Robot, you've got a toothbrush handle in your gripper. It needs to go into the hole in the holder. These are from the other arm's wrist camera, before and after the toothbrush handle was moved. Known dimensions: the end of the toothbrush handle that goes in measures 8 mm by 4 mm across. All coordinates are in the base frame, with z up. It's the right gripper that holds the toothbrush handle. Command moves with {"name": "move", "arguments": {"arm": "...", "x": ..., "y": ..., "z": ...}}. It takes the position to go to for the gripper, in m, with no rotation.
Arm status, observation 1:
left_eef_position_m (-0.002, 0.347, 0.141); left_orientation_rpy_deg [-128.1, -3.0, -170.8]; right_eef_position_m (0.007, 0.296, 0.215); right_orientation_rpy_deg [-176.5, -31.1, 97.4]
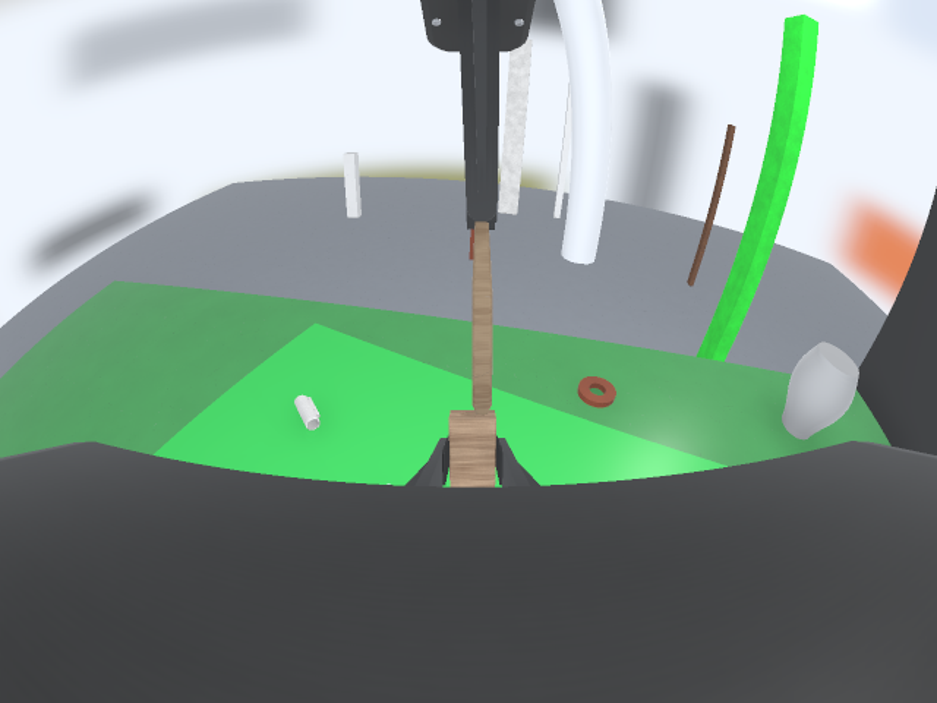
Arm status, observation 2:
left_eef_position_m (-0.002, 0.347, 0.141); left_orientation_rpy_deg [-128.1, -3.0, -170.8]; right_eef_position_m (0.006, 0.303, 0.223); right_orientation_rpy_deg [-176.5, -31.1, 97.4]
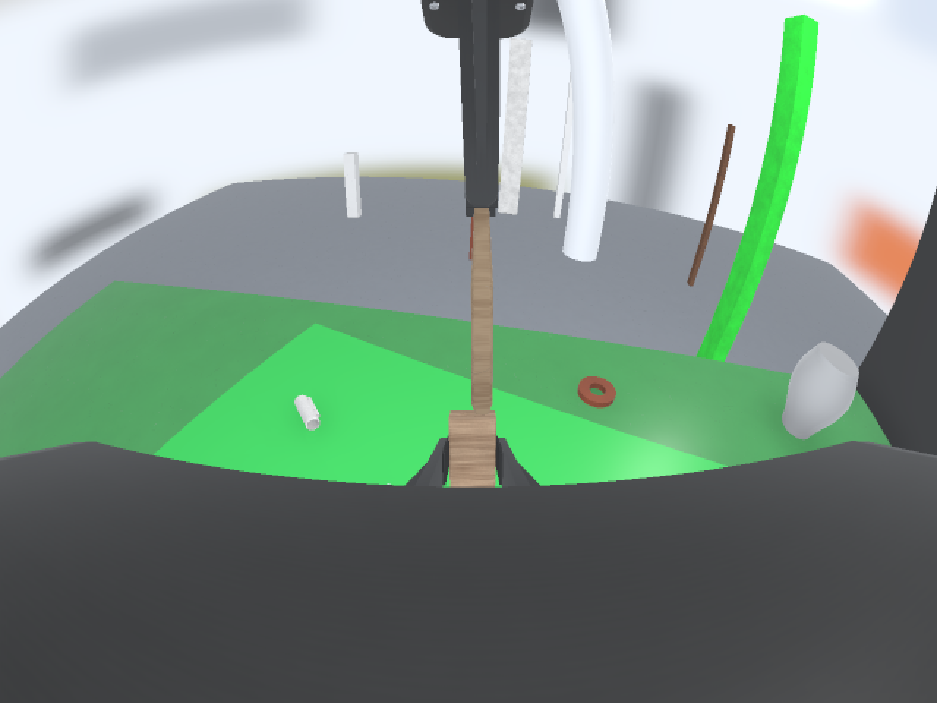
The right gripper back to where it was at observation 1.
{"name": "move", "arguments": {"arm": "right", "x": 0.007, "y": 0.296, "z": 0.215}}
